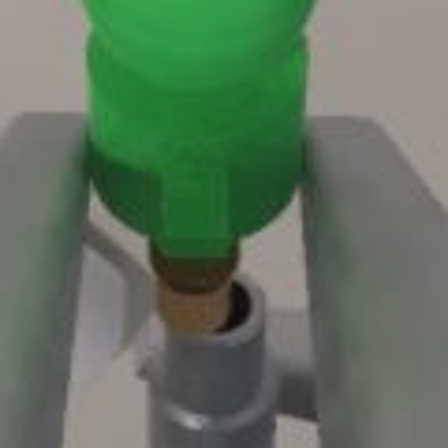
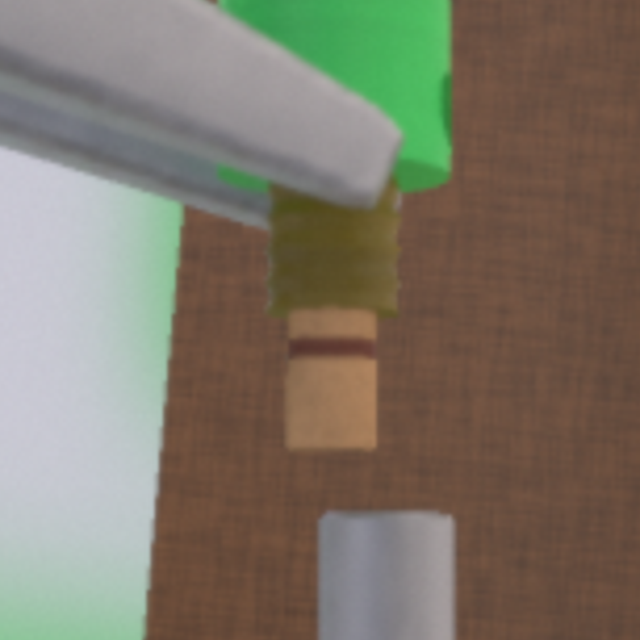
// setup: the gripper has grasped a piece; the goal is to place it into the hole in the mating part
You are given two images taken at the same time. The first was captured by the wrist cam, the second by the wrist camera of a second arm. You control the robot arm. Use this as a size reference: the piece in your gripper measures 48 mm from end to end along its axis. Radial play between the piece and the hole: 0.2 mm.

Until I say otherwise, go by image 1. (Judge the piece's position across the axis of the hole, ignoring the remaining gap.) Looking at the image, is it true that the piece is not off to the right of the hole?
Yes

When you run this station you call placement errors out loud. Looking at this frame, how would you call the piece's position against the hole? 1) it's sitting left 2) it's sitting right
1

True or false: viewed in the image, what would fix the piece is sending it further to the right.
True

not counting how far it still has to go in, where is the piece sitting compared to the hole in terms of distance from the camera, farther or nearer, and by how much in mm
nearer, 4 mm

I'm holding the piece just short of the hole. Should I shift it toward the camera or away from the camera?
I should shift it away from the camera.

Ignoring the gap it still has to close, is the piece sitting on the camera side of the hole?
Yes
